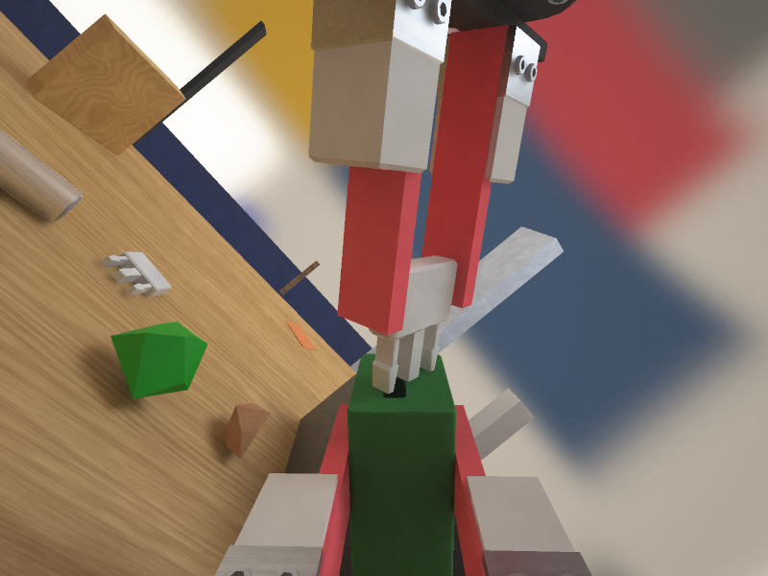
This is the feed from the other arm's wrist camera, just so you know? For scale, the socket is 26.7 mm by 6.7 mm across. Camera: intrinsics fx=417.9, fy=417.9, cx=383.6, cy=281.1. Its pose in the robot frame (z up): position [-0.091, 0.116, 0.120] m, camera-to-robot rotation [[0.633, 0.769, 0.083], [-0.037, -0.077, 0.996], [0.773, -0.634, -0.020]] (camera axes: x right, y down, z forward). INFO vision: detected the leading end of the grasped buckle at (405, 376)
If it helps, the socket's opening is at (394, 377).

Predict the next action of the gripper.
Swing the grasped buckle's back end 7° to the left and 4° away from the viewer, pivoting on its leading end. Roll it 37° anticlockwise, as seen from its back end. Shift the grasped buckle 3.2 mm to the left and 0.9 mm away from the viewer. Then guide it straight in.
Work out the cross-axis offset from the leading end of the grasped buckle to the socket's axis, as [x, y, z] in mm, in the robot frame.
[-2.0, 1.2, -2.4]
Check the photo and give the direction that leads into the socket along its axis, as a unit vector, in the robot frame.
[0.78, 0.10, -0.62]
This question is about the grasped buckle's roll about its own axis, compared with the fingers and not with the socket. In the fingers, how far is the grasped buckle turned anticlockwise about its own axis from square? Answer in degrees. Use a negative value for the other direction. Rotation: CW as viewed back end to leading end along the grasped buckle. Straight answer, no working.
0
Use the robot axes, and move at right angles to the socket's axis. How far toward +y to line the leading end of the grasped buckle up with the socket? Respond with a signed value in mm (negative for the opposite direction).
1.2
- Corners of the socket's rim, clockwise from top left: (384, 361), (405, 361), (406, 397), (381, 397)
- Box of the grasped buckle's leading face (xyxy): [371, 362, 434, 394]
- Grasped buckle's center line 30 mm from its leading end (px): (417, 279)
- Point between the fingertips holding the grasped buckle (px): (410, 309)
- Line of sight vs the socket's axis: 67°
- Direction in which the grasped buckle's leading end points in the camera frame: [-0.10, 0.96, 0.25]
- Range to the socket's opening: 12.9 cm
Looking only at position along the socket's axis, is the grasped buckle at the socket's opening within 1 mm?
Yes
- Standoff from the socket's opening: 0.7 mm
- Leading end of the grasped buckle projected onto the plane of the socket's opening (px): (405, 379)
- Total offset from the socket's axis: 3.3 mm
